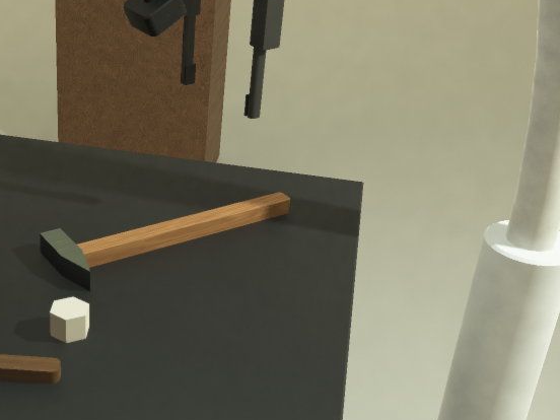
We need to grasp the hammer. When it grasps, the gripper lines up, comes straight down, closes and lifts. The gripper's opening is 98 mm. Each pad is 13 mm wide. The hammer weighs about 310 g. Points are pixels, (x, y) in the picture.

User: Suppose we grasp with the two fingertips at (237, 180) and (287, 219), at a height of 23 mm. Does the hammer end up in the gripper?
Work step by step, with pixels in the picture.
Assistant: Way in: clear.
Between the pads: nothing. They close 6 mm short of it.
Answer: No.
